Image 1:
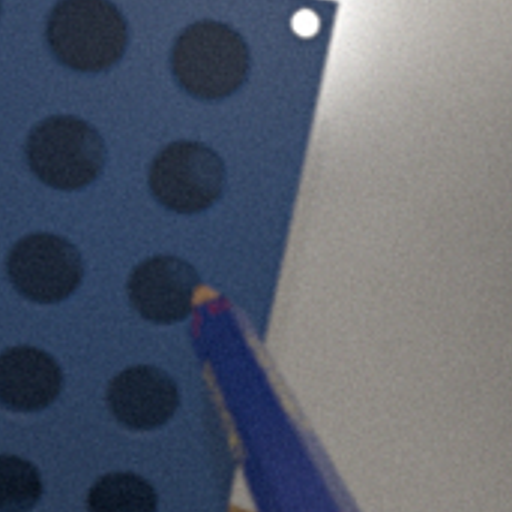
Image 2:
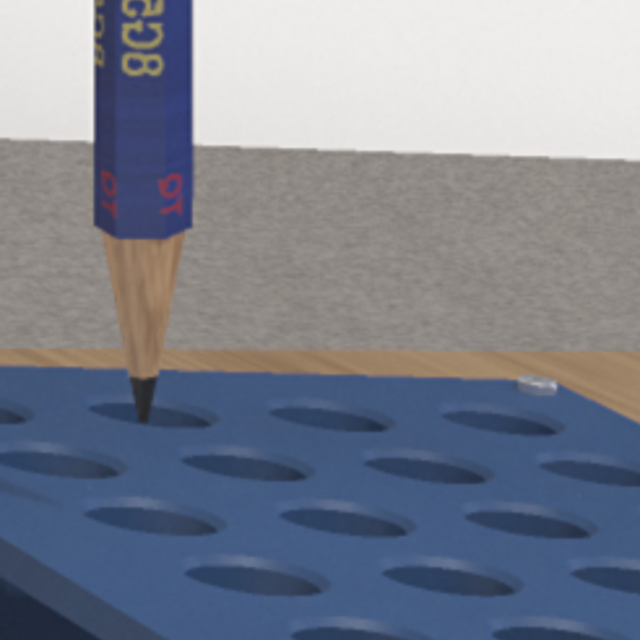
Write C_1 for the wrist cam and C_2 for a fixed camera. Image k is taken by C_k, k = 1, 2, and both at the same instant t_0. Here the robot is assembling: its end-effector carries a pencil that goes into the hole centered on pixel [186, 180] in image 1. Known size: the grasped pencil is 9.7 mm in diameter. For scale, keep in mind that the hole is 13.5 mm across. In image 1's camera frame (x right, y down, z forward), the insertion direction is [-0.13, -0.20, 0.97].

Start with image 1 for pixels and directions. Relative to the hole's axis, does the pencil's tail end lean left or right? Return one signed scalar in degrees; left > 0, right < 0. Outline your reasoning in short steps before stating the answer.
Leading end at [198, 285]
50 mm back along its center line: [252, 396]
If it were straight, that would be at [180, 401]
The difference has a component of 71.4 px right
At about 7.76 px/mm, that's 71.4 / 7.76 = 9.2 mm
Its tail end leans asin(9.2 / 50) = 11° that way, so its leading end points left
Answer: -11

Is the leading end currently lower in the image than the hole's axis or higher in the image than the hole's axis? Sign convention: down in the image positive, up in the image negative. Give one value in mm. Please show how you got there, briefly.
Leading end at [198, 285], hole at [186, 180]
Gap along the axis ≈ 11.4 mm
Pushed straight in, it lands at [201, 267]
Its miss has a component of 87.9 px down in the image
Scale that way ≈ 5.19 px/mm
Offset = 87.9 / 5.19 = 16.9 mm
Answer: 16.9
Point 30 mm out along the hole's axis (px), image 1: [175, 217]
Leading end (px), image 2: [143, 421]
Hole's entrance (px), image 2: [254, 575]
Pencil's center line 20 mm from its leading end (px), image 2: [143, 231]
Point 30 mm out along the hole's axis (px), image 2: [299, 280]
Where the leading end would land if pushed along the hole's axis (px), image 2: [126, 531]
